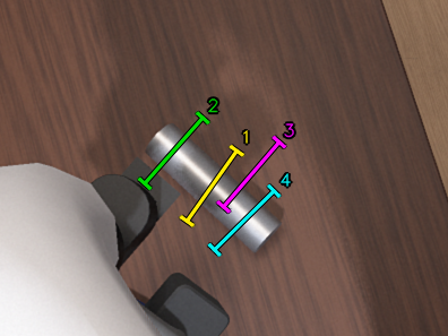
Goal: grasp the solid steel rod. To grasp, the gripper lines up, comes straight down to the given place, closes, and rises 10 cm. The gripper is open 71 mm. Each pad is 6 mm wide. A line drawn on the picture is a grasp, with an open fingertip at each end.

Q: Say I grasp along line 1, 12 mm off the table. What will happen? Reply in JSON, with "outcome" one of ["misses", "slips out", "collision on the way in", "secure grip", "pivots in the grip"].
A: {"outcome": "secure grip"}
